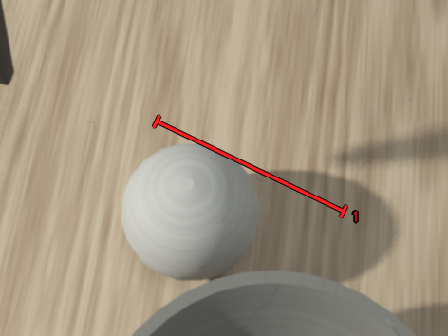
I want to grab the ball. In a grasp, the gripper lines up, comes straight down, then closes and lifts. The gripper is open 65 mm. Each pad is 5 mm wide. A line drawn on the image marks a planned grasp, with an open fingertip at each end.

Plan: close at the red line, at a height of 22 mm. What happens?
A finger catches its edge, and pushes it aside.
